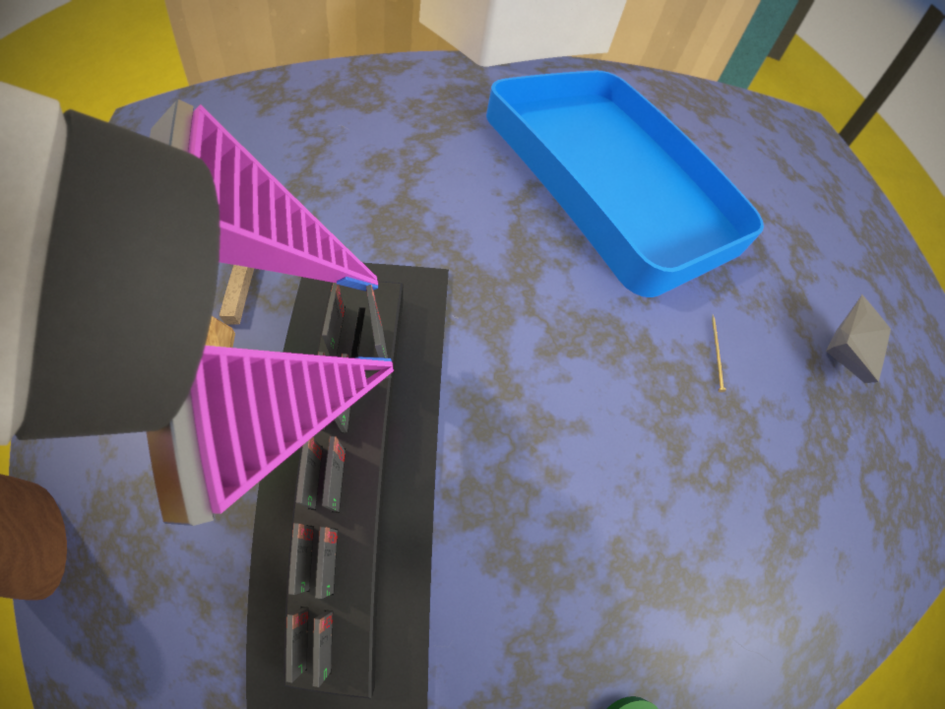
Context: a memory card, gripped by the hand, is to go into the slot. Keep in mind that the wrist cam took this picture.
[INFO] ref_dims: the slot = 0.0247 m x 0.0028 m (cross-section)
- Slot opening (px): (358, 332)
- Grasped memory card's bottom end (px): (383, 351)
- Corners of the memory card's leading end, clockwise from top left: (377, 325), (382, 324), (391, 377), (386, 378)
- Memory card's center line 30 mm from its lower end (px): (373, 316)
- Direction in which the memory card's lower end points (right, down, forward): [-0.08, 0.40, 0.91]
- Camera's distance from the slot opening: 19.0 cm
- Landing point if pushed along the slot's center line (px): (384, 353)

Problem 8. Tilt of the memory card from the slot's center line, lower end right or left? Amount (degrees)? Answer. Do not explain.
Right, 4°

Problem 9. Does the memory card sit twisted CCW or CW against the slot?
It sits twisted 16° CCW.

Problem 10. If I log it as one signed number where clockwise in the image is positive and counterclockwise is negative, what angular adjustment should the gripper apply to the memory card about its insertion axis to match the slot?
16°

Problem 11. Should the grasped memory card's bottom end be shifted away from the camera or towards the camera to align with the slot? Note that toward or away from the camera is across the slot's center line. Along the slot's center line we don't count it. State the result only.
Away

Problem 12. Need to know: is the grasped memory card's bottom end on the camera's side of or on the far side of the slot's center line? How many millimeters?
Camera's side, 11.9 mm
